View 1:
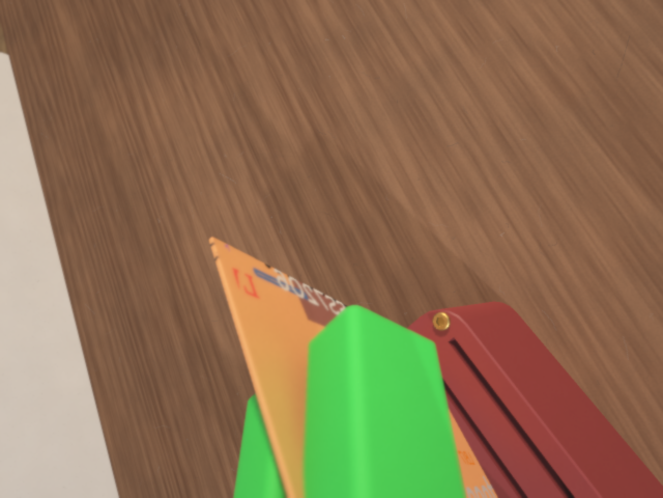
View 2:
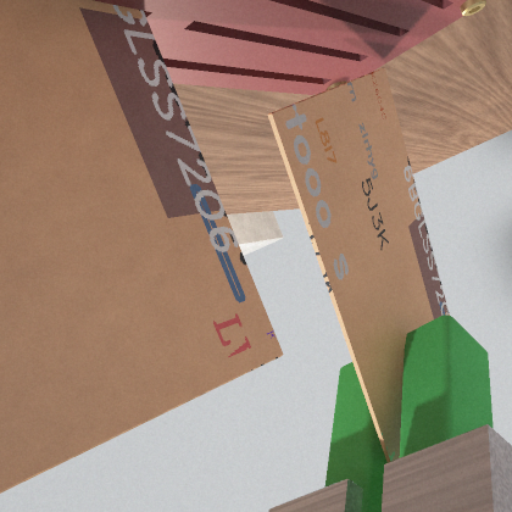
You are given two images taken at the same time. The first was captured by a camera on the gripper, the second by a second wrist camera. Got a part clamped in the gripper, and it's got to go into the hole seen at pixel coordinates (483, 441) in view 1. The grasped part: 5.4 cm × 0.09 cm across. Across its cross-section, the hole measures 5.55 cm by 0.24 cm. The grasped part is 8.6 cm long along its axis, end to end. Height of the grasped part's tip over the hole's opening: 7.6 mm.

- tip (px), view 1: (452, 418)
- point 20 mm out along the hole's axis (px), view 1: (459, 464)
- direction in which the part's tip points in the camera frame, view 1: [0.53, 0.35, 0.77]
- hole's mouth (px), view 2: (293, 45)
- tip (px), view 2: (335, 86)
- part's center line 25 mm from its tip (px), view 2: (370, 206)
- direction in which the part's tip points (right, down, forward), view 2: [-0.29, -0.86, -0.42]
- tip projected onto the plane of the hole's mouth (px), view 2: (321, 49)
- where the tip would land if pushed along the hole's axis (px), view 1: (461, 412)

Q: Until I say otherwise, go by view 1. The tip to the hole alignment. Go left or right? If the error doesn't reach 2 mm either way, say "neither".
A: right

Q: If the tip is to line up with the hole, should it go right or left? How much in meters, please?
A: 0.0062 m right

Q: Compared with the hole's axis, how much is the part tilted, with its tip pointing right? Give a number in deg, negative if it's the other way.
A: -1

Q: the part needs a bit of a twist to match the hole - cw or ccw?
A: ccw

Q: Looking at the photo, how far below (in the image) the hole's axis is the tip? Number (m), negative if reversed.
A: -0.0072

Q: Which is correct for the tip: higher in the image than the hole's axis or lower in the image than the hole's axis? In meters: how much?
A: 0.0072 m higher

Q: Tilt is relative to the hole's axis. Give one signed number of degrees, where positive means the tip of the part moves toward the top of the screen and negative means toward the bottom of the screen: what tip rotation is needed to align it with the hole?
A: 18

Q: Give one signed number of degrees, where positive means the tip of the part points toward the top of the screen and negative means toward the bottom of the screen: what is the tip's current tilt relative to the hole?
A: -18
